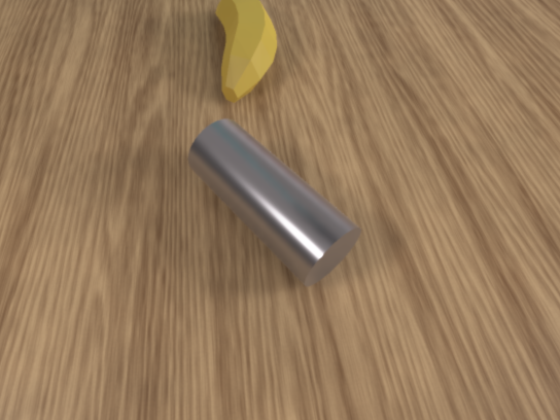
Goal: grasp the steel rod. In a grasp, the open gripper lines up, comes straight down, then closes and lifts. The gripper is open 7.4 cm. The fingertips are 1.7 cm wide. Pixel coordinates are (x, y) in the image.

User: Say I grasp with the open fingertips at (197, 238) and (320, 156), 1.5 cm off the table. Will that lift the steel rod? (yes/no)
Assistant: yes
